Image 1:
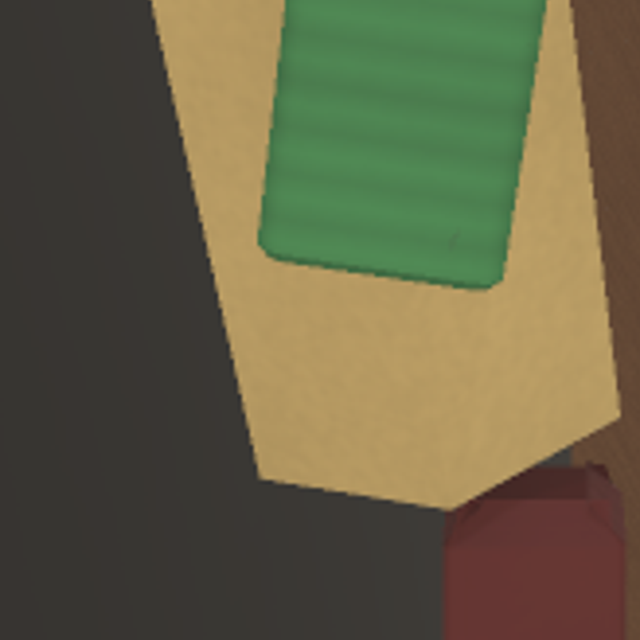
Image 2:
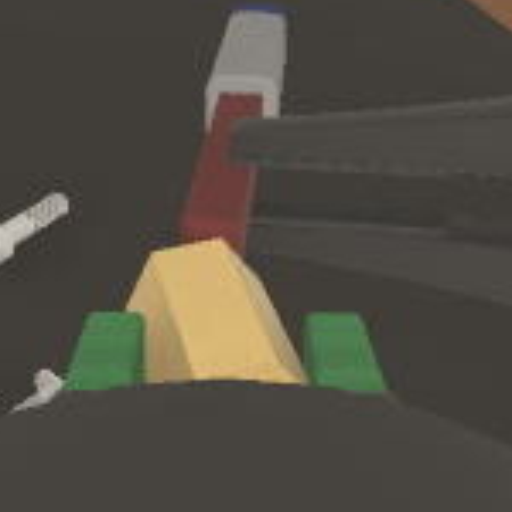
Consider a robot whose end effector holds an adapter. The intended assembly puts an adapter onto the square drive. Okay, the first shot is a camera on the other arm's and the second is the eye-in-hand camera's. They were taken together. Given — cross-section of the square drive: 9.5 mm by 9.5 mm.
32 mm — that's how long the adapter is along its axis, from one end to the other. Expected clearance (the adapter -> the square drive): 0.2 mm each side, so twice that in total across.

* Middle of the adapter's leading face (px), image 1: [432, 393]
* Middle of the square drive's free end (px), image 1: [534, 482]
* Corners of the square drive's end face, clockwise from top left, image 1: [462, 458], [606, 458], [610, 506], [458, 506]
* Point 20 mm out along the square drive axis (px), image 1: [534, 104]
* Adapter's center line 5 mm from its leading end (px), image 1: [418, 315]
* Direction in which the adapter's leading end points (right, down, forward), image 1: [0.12, 0.80, 0.59]
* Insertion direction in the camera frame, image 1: [0.00, 0.95, 0.32]
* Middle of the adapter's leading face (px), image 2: [193, 294]
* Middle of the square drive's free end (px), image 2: [210, 252]
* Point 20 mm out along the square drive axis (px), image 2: [197, 310]
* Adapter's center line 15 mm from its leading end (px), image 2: [214, 349]
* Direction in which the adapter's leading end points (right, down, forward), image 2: [-0.24, -0.55, 0.80]
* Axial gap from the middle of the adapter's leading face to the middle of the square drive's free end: 4 mm
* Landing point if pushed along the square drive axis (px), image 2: [195, 282]
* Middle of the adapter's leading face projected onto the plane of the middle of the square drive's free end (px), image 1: [433, 468]
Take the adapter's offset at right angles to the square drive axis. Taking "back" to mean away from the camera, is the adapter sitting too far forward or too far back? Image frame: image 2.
too far back
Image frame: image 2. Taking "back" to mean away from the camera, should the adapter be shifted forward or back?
forward
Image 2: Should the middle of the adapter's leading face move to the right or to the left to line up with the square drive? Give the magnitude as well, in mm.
1 mm right
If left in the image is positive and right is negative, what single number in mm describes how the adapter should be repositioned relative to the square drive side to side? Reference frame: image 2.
-1 mm
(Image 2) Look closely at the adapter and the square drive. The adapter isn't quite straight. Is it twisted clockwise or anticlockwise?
anticlockwise
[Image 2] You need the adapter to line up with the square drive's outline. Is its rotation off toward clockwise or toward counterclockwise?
It's off toward counterclockwise.
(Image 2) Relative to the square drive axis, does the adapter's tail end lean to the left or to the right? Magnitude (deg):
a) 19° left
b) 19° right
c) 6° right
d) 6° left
b
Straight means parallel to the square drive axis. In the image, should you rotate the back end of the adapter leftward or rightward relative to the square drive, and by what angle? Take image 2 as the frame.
Leftward, 19°
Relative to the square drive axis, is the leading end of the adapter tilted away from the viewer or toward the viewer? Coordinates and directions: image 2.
Toward
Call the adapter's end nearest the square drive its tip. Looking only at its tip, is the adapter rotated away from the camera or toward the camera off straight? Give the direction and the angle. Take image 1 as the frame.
Away from the camera, 18°
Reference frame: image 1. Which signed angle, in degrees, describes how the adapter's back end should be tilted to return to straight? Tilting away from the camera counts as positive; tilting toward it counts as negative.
+18°
